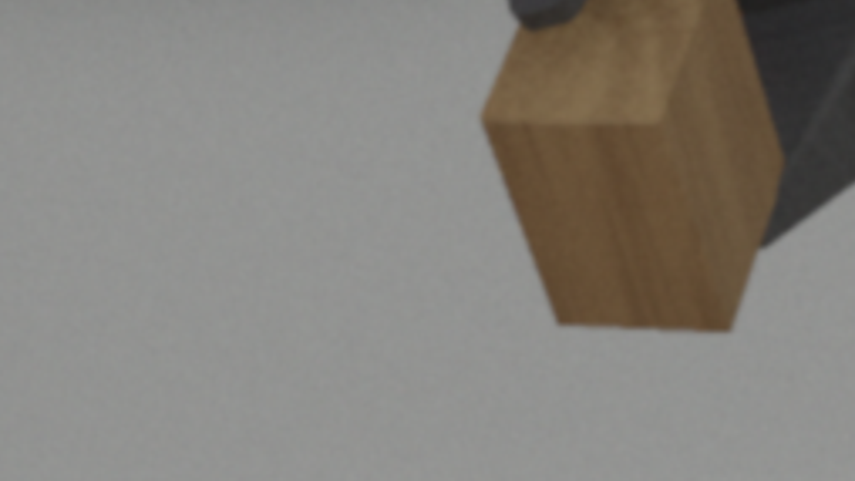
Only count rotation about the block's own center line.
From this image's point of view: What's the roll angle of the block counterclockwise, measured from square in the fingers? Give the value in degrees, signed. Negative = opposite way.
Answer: -18
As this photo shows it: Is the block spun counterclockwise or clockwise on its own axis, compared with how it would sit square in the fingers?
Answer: clockwise
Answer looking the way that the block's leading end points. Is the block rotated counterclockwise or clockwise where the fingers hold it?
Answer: counterclockwise
